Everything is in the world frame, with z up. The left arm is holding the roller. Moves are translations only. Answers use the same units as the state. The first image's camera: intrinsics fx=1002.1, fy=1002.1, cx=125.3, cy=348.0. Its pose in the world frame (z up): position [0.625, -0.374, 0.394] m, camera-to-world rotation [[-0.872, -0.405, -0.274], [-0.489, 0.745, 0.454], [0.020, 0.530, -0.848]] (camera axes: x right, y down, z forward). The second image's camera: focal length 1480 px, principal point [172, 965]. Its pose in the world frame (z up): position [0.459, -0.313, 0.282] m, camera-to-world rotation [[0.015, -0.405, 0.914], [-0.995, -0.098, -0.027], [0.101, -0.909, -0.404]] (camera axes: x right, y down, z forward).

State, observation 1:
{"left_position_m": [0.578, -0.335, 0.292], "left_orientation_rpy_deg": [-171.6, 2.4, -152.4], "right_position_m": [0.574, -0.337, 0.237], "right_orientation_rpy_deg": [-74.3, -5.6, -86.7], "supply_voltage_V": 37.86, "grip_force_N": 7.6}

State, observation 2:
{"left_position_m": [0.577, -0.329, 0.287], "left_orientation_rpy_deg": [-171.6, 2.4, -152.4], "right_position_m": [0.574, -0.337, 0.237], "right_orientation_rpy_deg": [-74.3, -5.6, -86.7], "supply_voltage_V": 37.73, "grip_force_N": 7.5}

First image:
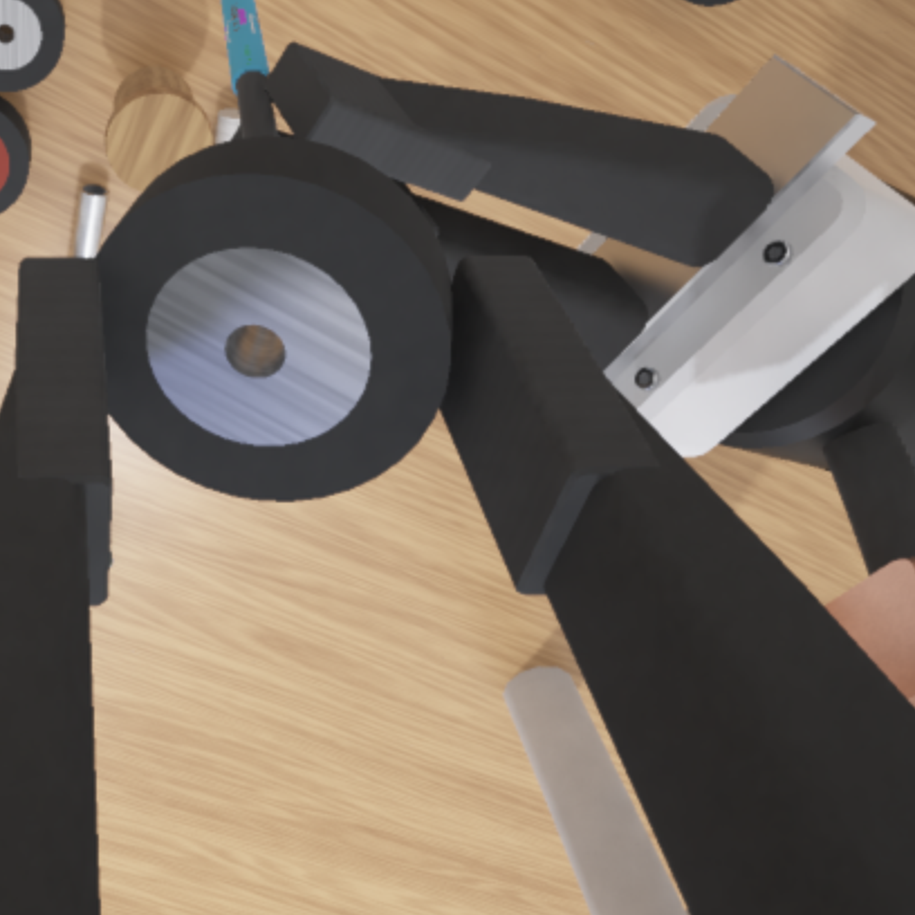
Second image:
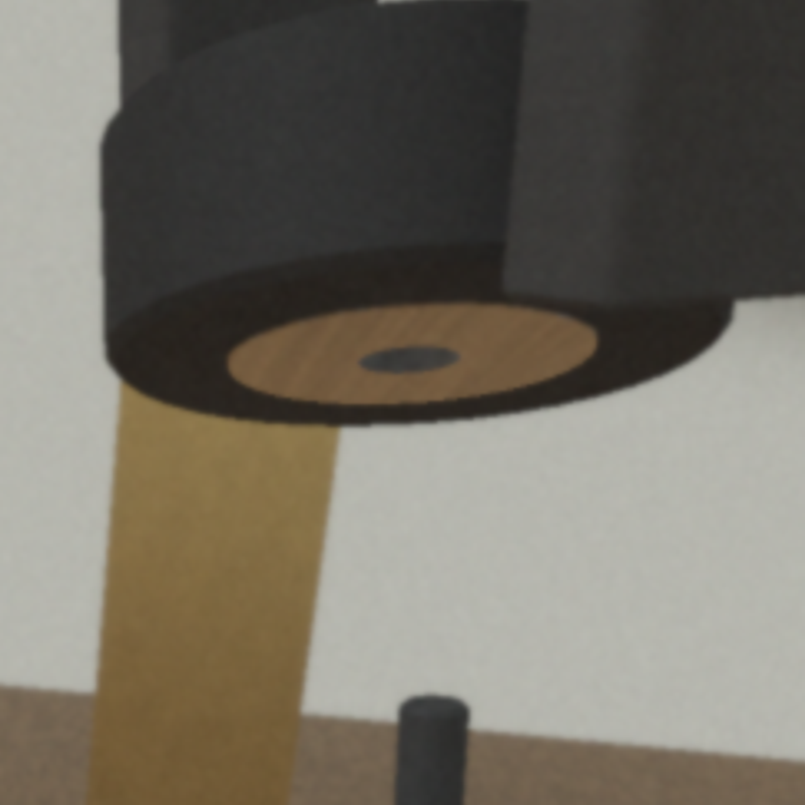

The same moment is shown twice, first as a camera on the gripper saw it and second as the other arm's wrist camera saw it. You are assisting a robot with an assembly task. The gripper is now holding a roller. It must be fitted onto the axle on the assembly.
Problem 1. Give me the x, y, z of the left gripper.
[0.577, -0.329, 0.287]
